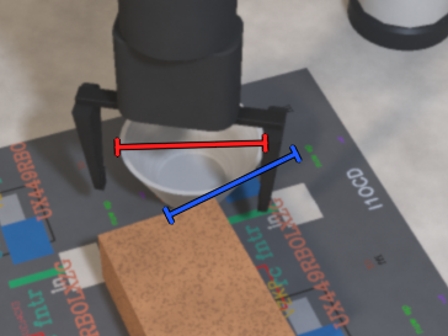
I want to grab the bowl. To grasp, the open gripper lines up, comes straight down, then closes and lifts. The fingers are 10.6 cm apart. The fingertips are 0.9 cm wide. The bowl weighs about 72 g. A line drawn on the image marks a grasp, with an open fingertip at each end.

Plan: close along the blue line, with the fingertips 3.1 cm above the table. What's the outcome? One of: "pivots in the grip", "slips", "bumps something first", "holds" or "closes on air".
slips
